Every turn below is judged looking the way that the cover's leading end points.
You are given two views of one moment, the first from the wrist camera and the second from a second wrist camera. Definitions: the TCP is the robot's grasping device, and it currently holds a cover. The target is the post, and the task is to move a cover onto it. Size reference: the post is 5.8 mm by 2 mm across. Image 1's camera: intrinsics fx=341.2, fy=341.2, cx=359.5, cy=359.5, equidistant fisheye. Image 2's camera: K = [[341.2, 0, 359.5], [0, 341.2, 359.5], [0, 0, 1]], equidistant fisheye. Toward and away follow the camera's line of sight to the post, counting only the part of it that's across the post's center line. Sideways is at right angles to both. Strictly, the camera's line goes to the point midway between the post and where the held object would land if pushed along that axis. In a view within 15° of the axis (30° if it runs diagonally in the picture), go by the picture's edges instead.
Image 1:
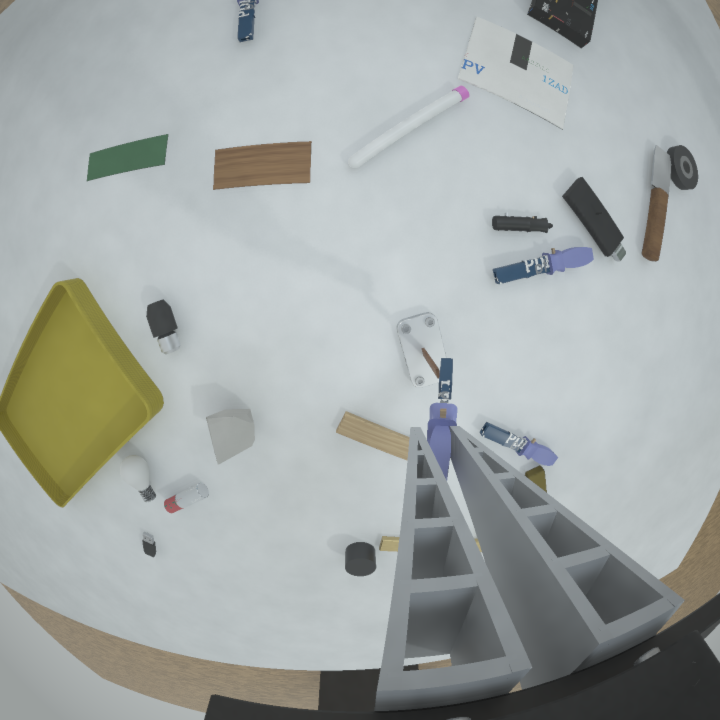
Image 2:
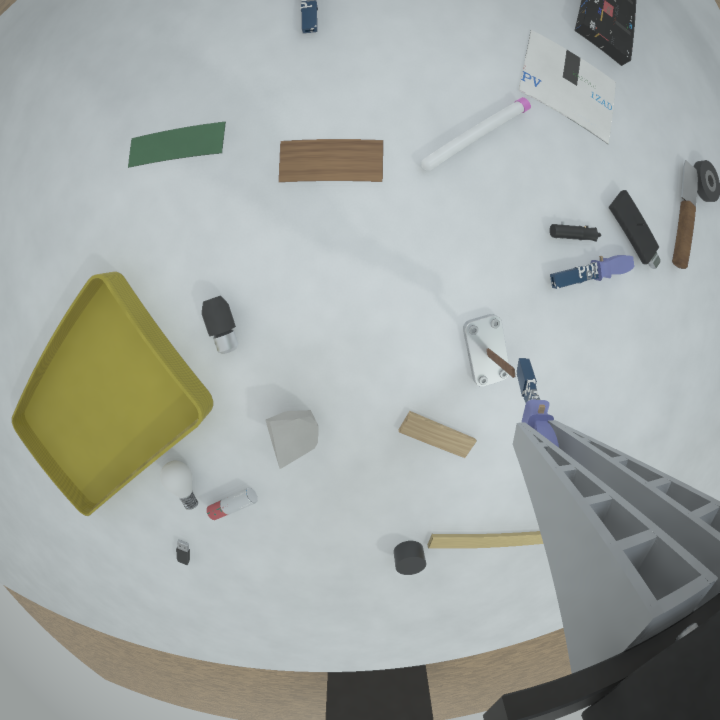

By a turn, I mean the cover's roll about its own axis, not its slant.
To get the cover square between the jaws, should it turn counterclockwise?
No
